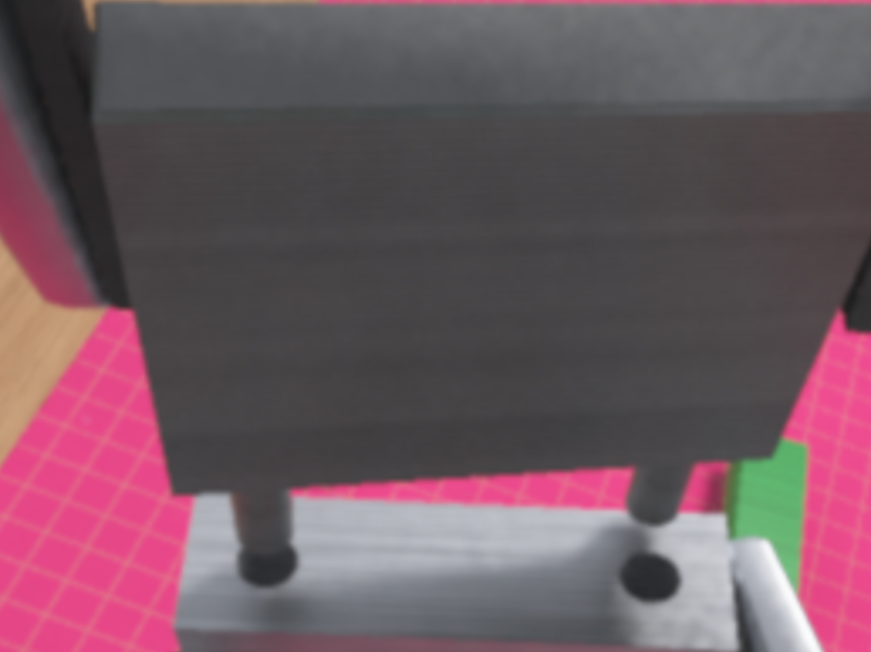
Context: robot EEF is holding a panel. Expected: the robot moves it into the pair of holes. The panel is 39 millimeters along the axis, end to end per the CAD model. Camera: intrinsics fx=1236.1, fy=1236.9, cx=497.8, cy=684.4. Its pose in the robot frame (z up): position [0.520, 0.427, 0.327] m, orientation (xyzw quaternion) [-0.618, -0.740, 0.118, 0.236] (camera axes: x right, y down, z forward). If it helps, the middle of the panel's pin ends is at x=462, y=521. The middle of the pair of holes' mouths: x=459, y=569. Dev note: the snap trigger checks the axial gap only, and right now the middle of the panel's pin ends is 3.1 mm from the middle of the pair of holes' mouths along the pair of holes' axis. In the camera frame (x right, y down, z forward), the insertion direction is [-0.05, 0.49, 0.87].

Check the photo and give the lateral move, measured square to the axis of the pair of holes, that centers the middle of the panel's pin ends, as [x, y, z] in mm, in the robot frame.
[2.3, 0.2, 0.0]
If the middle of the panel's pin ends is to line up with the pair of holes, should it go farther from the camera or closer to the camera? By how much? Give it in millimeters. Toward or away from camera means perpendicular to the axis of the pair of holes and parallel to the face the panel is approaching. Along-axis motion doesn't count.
Closer, 2 mm
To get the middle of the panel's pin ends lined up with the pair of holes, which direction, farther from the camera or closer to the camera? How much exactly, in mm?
Closer, 2 mm
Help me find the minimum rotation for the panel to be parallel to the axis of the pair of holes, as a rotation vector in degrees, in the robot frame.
[3, 0, 0]
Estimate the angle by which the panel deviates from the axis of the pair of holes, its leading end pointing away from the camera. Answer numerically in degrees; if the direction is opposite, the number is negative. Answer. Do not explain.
0
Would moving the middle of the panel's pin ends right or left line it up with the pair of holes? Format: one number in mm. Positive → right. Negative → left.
0
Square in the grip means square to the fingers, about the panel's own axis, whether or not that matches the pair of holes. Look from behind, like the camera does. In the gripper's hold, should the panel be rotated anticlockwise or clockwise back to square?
It should be rotated clockwise by 10 degrees.
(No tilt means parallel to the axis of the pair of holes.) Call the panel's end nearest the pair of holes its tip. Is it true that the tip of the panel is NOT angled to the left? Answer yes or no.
no
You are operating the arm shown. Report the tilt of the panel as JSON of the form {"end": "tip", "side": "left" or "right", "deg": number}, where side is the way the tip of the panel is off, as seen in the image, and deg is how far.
{"end": "tip", "side": "left", "deg": 3}
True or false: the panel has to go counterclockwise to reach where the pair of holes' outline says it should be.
False.
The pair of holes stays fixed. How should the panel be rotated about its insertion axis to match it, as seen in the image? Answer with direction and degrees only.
clockwise 10 degrees
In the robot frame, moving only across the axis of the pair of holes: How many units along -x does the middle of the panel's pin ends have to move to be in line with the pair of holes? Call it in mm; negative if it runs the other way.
-2
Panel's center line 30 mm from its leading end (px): x=501, y=200
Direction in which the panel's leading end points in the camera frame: [-0.10, 0.49, 0.87]
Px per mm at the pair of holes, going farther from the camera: 10.5
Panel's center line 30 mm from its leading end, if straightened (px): x=474, y=197
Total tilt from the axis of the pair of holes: 3°
